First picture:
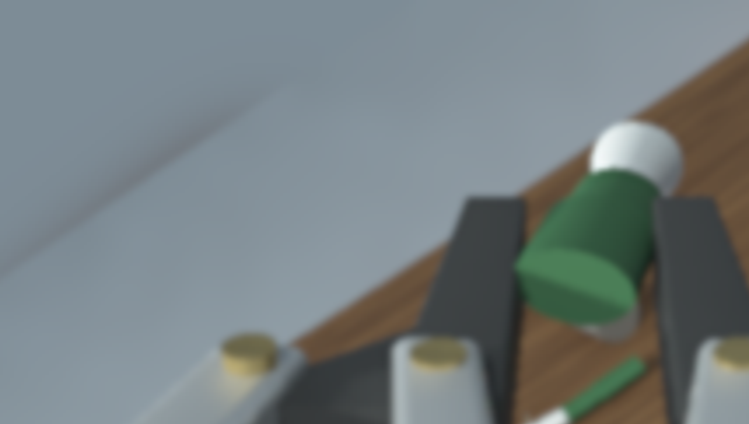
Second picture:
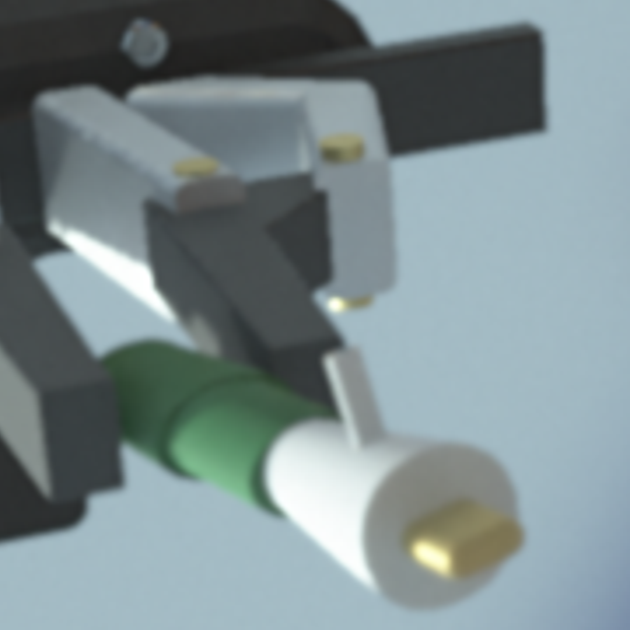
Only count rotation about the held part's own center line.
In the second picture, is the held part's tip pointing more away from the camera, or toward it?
toward
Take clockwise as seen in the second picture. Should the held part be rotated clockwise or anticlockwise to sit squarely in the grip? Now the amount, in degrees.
11 degrees clockwise
